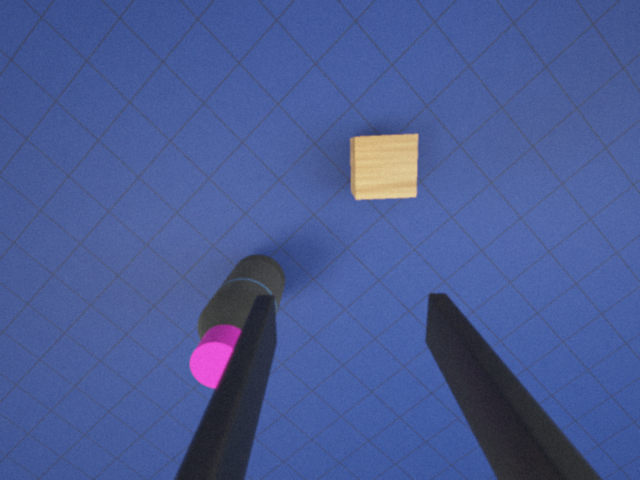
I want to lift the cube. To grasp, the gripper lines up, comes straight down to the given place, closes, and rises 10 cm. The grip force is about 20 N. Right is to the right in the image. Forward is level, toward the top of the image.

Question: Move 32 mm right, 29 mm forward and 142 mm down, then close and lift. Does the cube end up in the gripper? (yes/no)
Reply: yes
